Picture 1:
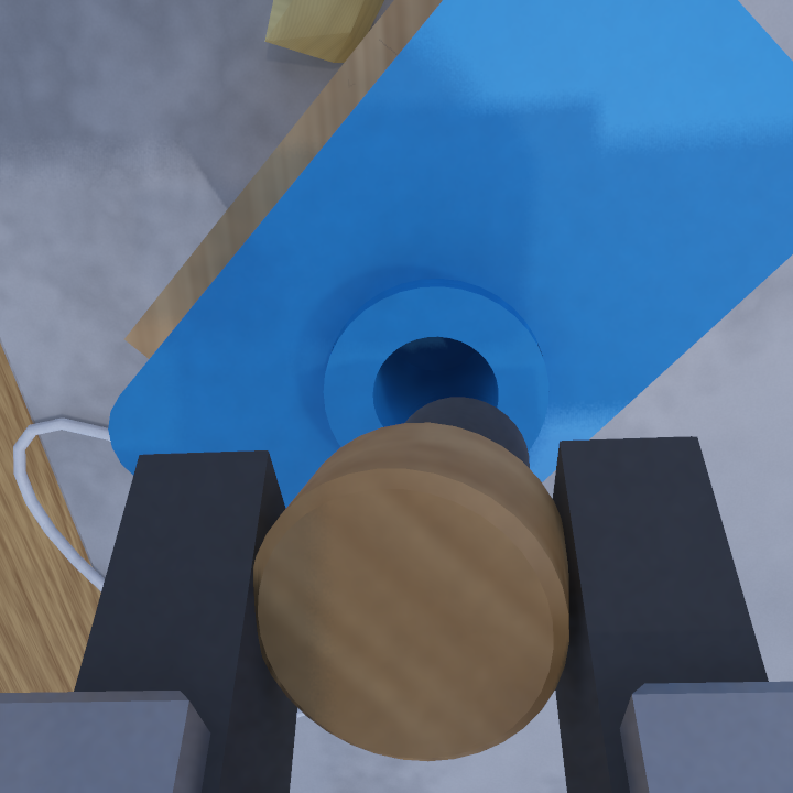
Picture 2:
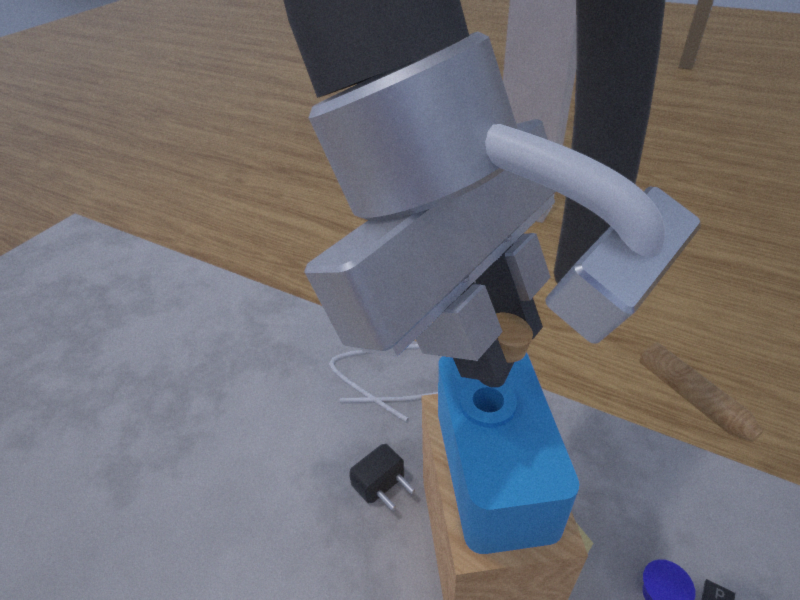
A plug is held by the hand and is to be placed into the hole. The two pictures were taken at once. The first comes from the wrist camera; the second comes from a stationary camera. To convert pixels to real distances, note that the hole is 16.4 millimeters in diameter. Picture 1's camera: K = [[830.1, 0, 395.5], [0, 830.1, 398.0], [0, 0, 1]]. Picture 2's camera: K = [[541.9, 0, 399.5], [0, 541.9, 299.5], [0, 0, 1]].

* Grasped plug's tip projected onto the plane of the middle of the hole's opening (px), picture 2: (487, 404)
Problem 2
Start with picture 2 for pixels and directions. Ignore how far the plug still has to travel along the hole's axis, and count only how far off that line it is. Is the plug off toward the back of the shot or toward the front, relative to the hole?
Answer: Toward the front
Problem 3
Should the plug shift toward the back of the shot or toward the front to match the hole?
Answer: Toward the back
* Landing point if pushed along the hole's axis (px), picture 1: (455, 386)
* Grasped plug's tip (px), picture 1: (460, 462)
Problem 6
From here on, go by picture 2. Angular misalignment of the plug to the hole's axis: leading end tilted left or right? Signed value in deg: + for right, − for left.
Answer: -10
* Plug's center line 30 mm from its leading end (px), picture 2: (507, 332)
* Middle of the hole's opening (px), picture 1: (435, 396)
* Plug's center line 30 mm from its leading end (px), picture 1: (409, 605)
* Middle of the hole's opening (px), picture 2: (488, 399)
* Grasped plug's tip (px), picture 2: (491, 376)
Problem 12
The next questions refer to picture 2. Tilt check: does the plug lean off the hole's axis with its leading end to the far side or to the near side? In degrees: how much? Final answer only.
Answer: Near side, 4 deg
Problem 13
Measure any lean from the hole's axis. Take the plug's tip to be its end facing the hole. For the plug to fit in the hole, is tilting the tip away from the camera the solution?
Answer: Yes
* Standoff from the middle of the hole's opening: 0.022 m
